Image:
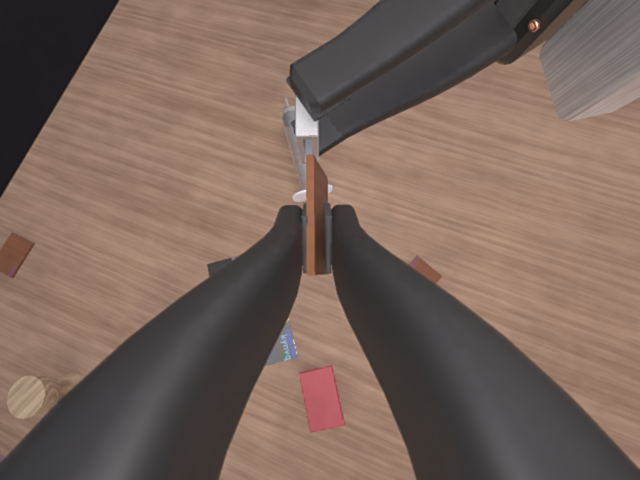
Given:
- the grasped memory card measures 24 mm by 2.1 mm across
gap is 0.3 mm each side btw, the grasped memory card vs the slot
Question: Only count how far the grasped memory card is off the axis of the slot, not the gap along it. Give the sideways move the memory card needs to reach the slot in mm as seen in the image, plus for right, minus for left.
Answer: -3 mm
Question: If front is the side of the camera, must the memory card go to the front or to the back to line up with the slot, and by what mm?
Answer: To the back, 20 mm.
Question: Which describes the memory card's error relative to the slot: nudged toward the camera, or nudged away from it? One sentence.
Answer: It's nudged toward the camera.
